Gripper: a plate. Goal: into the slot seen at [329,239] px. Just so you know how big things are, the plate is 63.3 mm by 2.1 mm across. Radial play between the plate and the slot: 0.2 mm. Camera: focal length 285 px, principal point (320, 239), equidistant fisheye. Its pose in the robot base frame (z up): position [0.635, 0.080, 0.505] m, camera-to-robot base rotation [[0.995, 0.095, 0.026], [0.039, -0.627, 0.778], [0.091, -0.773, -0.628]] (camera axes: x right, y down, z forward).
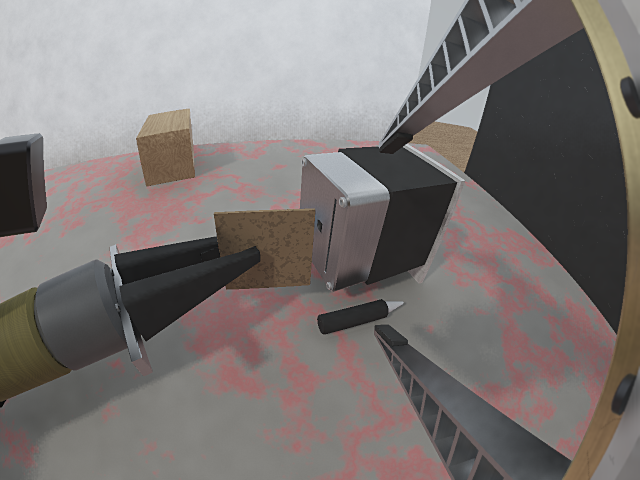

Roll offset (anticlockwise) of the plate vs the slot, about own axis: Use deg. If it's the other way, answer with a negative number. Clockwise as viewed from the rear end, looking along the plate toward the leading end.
5

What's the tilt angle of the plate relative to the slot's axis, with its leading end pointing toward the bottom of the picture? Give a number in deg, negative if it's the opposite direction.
11

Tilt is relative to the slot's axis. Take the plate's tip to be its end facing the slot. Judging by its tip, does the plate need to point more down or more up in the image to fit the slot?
up

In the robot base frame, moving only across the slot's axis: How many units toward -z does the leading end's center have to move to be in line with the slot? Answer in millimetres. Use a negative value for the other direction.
-6.5

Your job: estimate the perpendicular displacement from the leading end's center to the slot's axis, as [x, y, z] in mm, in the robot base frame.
[0.1, -0.1, 6.5]

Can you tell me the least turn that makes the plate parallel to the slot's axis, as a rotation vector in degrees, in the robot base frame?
[0, 0, 15]

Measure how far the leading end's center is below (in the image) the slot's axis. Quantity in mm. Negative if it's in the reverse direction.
4.6

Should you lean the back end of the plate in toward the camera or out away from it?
toward

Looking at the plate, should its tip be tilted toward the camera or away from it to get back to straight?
away
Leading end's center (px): (312, 250)
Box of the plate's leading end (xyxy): [309, 209, 315, 284]
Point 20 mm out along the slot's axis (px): (302, 245)
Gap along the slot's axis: 12.4 mm
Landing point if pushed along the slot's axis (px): (328, 246)
